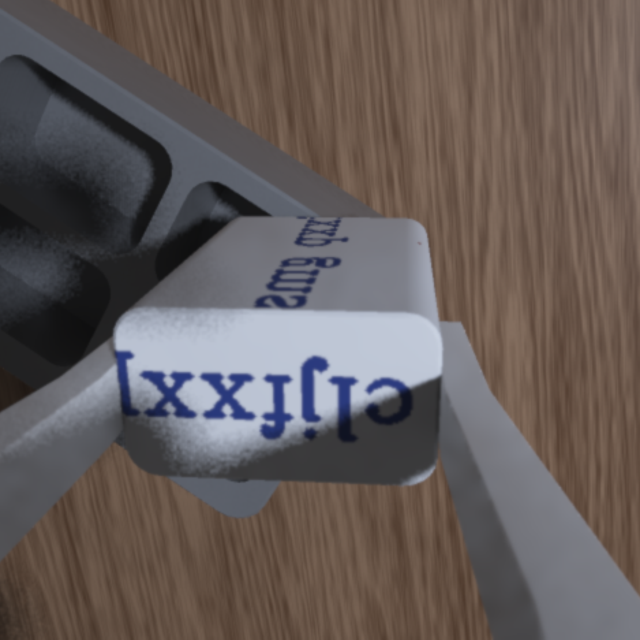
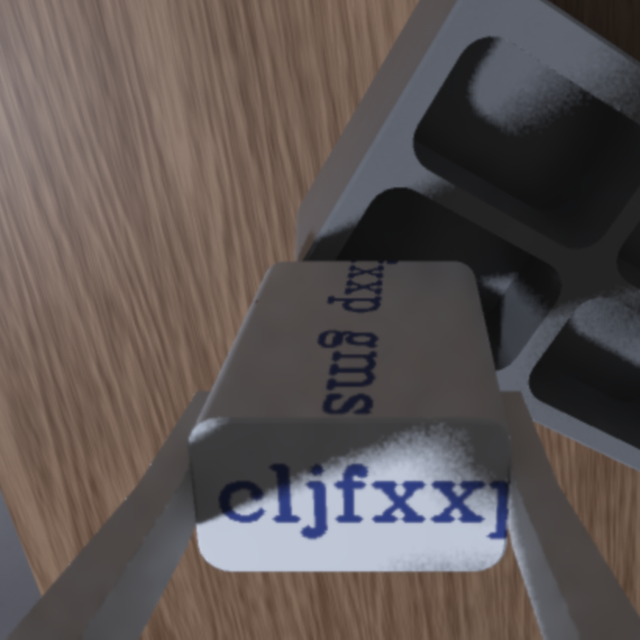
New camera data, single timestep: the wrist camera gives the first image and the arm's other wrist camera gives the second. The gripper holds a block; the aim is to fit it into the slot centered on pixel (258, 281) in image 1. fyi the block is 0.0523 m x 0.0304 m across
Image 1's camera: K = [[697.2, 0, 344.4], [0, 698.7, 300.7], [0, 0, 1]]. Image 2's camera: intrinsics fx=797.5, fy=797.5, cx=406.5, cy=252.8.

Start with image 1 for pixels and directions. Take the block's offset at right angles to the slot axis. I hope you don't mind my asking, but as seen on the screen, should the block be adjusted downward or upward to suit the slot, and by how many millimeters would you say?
Downward, 4.5 mm
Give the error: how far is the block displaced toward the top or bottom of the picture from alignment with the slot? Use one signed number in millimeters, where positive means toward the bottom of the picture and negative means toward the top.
-4.5 mm
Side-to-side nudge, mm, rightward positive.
-20.6 mm
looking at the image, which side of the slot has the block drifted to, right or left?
right
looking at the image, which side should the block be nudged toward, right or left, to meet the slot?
left
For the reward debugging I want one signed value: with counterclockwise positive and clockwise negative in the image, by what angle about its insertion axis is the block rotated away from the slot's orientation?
31°
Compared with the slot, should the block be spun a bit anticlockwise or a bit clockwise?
clockwise
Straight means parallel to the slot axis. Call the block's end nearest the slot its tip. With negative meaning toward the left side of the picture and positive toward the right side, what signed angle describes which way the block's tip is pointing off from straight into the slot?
-7°
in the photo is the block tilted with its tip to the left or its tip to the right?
left
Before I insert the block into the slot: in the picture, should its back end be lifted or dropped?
Lifted
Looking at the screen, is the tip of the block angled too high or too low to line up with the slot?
Too high
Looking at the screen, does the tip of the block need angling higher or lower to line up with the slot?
Lower
